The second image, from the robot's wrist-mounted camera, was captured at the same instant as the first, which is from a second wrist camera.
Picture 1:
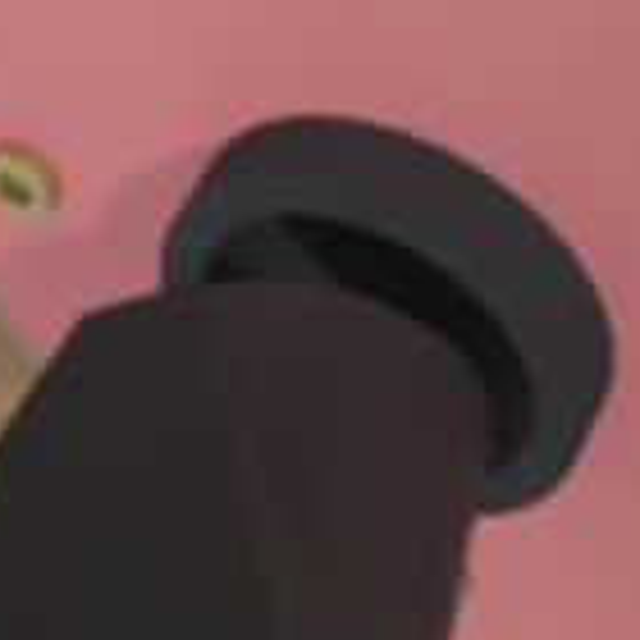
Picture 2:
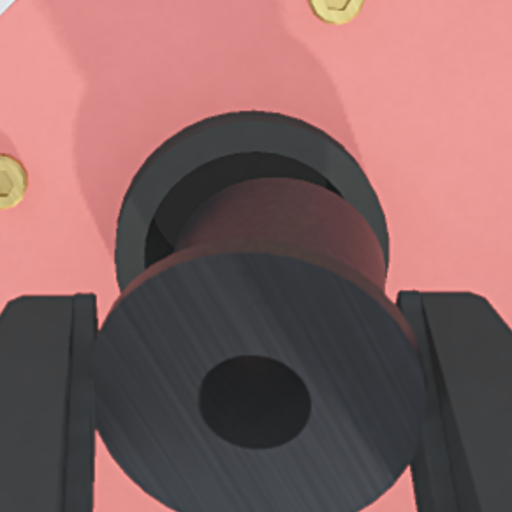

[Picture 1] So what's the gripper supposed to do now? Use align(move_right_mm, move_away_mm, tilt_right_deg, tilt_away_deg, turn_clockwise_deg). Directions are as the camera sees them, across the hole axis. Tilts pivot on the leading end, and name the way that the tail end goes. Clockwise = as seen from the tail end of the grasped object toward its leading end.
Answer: align(1.1, 1.4, -14, -1, 0)
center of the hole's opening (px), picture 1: (364, 351)
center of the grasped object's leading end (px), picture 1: (316, 389)
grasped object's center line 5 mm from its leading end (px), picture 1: (294, 479)
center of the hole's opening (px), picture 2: (252, 258)
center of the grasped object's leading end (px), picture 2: (278, 275)
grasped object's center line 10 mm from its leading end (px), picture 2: (266, 338)
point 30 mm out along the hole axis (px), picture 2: (283, 402)
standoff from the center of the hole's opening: 0.4 cm
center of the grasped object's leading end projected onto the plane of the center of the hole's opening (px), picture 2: (273, 259)
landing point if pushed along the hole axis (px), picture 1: (354, 325)
